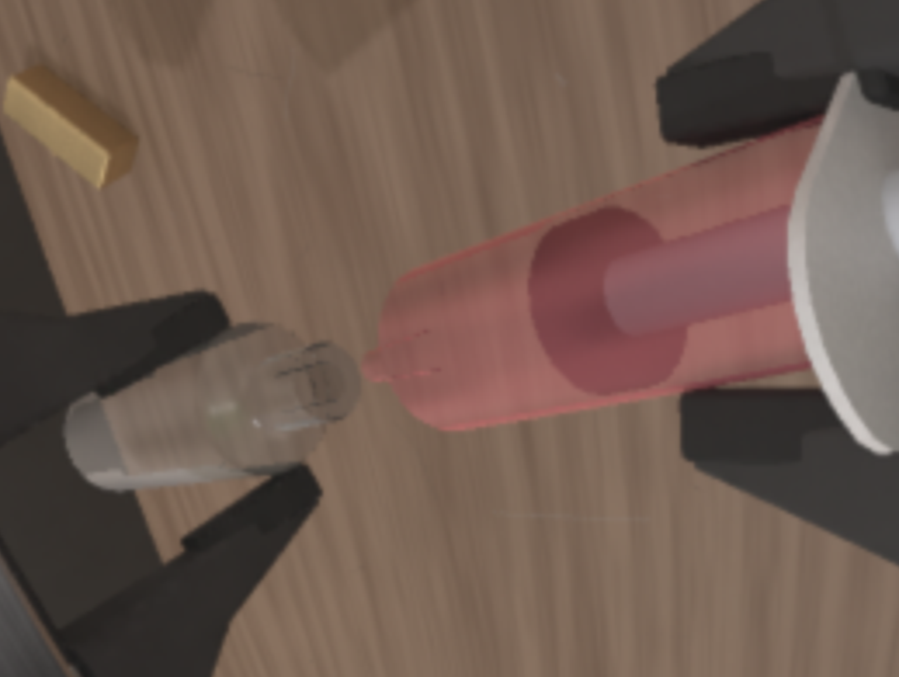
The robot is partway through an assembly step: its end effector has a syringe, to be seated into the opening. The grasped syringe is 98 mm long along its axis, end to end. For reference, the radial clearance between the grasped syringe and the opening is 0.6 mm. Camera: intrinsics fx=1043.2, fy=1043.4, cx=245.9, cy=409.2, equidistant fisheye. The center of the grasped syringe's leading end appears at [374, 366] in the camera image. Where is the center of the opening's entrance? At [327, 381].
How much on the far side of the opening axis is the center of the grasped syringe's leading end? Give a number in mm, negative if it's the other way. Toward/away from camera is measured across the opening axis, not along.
-4.1

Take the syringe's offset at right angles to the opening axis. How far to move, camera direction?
4.1 mm away from the camera.

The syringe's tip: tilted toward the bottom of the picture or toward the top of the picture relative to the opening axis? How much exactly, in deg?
1° down

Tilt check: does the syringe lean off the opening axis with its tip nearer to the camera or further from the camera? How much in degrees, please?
1° nearer
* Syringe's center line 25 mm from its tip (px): [486, 335]
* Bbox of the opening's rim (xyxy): [309, 360, 345, 402]
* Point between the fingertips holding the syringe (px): [692, 266]
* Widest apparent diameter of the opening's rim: 42 px
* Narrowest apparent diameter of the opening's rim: 35 px
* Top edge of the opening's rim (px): [322, 361]
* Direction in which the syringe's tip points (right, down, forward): [-0.47, 0.12, 0.88]
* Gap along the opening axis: 19.7 mm
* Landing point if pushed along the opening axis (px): [305, 383]
